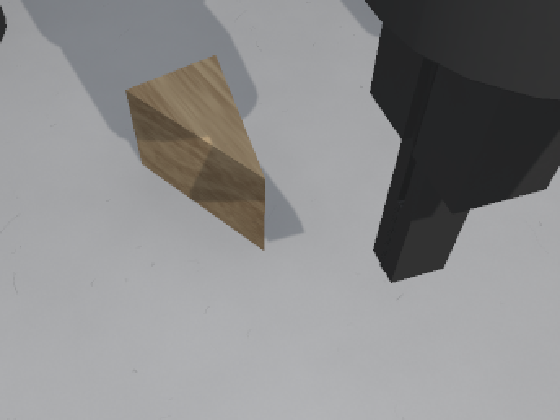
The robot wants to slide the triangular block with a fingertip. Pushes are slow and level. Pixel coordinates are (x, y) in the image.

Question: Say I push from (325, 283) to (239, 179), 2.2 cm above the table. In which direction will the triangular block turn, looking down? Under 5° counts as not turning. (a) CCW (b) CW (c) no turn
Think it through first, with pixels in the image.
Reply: In the image, it goes mostly up.
The center of mass is at (203, 143). Projected to the push's height, it's at (202, 136).
The push's line passes through the center of mass.
Pushing up, through the center of mass, slides it with almost no turn.
Answer: c
